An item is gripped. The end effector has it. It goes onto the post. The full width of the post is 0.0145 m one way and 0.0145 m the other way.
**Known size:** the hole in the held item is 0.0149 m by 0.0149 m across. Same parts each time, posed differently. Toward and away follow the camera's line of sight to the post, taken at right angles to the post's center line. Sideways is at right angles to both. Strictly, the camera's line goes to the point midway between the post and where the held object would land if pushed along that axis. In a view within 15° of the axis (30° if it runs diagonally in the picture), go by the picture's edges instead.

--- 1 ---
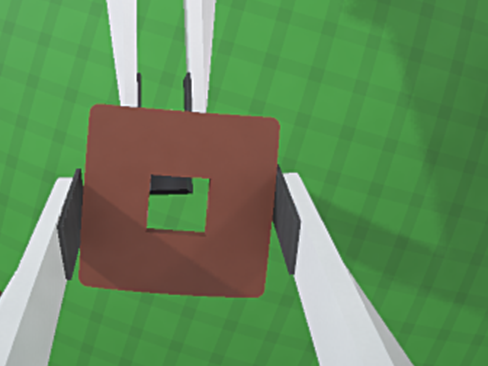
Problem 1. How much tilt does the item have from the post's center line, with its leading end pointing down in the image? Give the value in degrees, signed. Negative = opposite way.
0
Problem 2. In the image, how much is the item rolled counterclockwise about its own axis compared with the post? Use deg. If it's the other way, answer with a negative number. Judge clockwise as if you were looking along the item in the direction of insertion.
-6
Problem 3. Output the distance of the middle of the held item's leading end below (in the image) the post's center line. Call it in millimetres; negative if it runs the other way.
6
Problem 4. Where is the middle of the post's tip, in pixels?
(168, 172)
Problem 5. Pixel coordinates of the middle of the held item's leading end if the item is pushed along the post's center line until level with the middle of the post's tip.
(173, 190)

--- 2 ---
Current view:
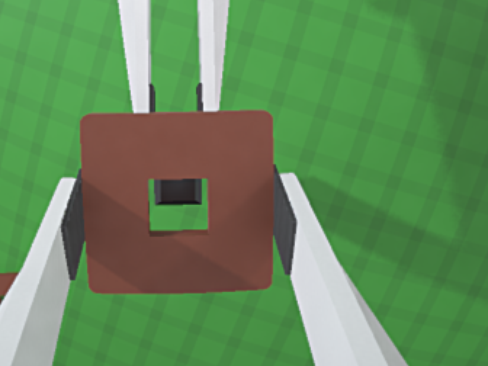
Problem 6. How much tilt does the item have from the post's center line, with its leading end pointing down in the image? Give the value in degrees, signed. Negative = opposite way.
0
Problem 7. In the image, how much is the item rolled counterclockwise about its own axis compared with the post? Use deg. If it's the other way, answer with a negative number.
0
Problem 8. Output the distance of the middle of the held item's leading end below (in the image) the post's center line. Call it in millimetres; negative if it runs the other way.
0
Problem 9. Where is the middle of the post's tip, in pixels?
(177, 184)
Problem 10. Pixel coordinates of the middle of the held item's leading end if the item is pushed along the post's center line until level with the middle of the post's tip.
(177, 184)

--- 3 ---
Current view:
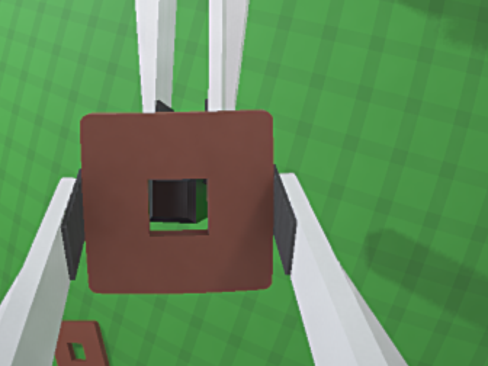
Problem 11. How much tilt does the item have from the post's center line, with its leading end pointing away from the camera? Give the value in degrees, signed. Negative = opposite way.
13
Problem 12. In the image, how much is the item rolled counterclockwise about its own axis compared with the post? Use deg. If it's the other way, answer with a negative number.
0
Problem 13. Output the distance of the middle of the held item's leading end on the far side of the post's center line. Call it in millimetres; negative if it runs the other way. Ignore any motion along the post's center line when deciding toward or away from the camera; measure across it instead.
-6
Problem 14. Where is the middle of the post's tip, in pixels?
(169, 198)
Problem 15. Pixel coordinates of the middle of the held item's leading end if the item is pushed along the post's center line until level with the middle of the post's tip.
(190, 198)

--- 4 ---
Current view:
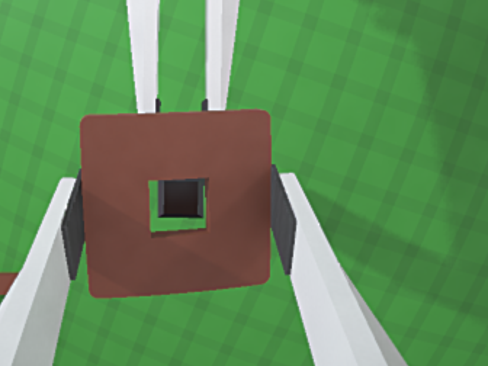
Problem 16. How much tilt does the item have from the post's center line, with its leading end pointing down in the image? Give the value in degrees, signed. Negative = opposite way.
-1
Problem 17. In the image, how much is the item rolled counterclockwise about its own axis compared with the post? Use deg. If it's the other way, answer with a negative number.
2
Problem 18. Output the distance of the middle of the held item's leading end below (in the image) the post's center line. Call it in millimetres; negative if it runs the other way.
-5
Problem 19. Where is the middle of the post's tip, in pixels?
(180, 197)
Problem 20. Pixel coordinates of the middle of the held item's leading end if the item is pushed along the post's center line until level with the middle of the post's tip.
(176, 182)

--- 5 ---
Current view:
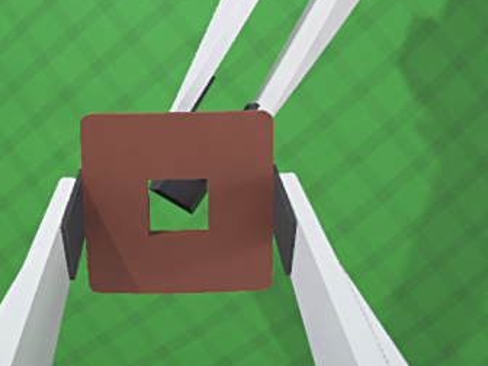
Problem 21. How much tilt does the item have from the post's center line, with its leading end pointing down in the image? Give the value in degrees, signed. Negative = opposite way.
0
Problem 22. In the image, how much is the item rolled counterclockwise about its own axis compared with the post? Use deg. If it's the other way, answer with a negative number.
33
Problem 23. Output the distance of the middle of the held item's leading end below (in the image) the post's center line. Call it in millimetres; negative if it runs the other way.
3
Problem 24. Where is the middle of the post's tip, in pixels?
(184, 183)
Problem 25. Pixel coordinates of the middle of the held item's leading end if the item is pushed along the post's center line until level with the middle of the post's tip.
(178, 192)

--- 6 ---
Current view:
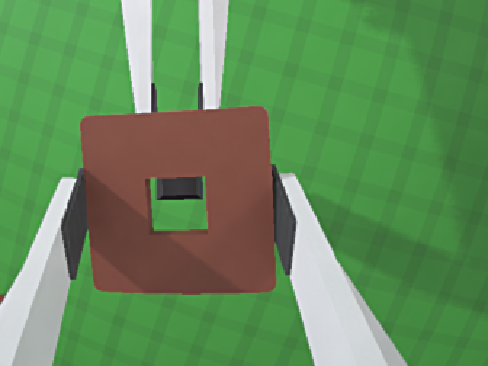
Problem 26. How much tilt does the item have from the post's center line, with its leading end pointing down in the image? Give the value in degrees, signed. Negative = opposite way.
-2
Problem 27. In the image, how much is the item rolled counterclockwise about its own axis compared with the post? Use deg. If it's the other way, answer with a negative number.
2
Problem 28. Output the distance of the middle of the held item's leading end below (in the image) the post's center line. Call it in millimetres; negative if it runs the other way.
3
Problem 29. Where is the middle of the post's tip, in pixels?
(179, 178)
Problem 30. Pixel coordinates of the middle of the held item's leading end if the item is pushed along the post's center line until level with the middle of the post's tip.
(179, 188)

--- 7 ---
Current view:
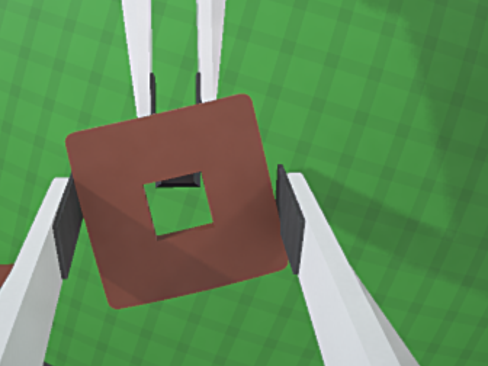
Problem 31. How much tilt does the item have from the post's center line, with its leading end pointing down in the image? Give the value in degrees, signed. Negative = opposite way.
3
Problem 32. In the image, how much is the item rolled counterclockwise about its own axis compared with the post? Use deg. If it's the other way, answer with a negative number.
12
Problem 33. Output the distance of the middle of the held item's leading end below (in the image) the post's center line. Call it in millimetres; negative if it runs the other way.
3
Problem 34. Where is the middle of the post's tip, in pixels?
(177, 167)
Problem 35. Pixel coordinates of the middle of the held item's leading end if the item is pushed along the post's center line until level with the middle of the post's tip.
(177, 177)

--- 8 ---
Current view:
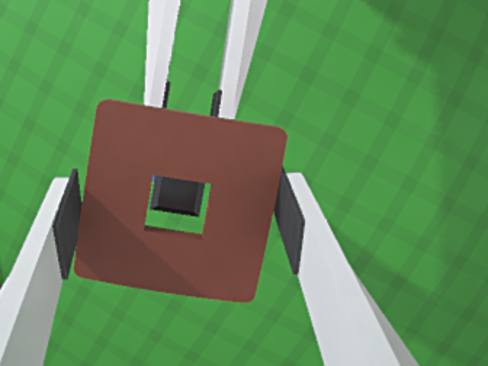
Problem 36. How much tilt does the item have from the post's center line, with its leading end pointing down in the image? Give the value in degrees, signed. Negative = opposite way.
0
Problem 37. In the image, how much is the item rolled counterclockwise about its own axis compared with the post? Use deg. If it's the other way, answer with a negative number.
0
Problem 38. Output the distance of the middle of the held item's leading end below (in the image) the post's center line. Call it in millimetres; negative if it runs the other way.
0
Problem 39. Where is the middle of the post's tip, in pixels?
(178, 191)
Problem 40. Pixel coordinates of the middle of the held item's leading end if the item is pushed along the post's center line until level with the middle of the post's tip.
(177, 191)
